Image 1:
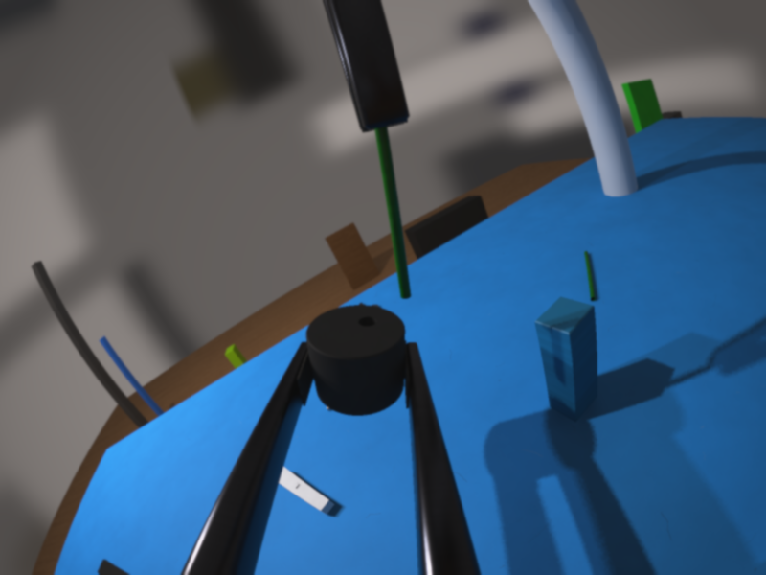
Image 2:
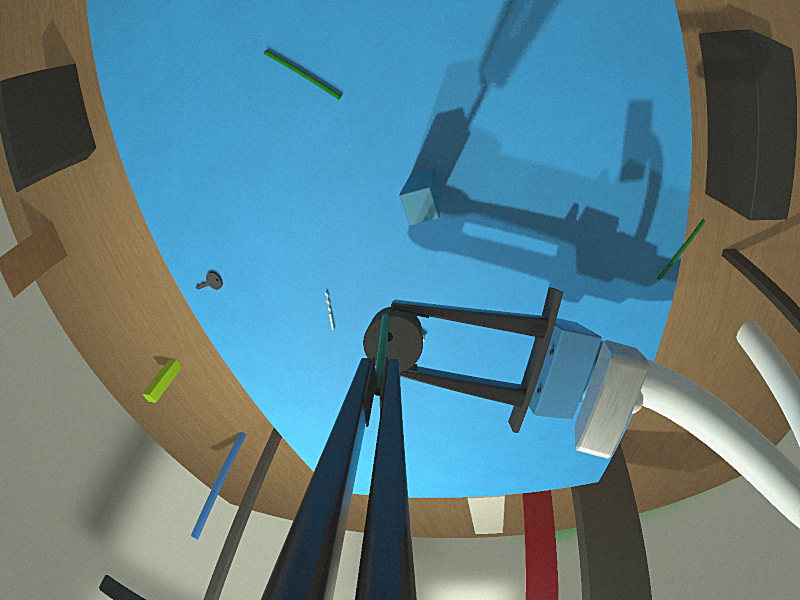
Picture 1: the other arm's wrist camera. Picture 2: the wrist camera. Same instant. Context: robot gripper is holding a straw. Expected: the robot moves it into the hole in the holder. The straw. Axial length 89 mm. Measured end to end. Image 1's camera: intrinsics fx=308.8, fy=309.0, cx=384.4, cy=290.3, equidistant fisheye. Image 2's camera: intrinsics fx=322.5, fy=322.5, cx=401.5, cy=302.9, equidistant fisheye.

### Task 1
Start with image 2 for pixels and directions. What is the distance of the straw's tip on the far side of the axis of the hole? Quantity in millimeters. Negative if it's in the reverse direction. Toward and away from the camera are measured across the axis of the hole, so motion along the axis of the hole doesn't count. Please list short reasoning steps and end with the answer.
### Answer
Image 2: tip at (385, 316), hole at (387, 336)
Image 1: tip at (405, 296), hole at (367, 321)
Let g be the gap along the axis, d the offset away from image 2's camera, and s the offset to the right in image 2
s ≈ -5.5 mm
In image 2 it looks -12.9 mm out along the axis: 0.31 g + 0.95 d + 0.04 s = -12.9
In image 1 it looks 10.5 mm out along the axis: 0.86 g + 0.12 d - 0.5 s = 10.5
Solving: g = 11.4 mm, d = -17.1 mm
So: -17.1

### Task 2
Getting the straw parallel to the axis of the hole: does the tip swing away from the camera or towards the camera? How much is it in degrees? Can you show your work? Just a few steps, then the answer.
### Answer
If it were straight, the straw would be seen about 15° from end-on
It's seen about 22° from end-on
Its tail end leans 22 - 15 = 7° away from the camera, so its tip points towards the camera
So: Away, 7°

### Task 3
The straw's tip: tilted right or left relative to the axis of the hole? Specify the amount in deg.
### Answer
Left, 6°

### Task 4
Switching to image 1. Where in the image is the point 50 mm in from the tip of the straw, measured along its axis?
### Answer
(390, 185)

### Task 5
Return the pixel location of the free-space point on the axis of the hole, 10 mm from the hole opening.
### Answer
(366, 302)

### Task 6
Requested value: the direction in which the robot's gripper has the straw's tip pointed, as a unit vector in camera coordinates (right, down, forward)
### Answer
[0.15, 0.86, 0.49]

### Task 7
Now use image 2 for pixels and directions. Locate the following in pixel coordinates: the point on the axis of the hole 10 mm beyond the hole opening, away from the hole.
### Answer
(385, 341)

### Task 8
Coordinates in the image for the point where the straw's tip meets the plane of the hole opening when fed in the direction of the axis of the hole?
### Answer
(387, 313)

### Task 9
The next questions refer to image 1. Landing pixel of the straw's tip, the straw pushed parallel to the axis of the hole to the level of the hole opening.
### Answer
(405, 317)

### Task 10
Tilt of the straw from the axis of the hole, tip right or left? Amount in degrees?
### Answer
Right, 8°

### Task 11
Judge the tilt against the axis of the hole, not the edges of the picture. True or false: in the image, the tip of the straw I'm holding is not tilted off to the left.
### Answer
True
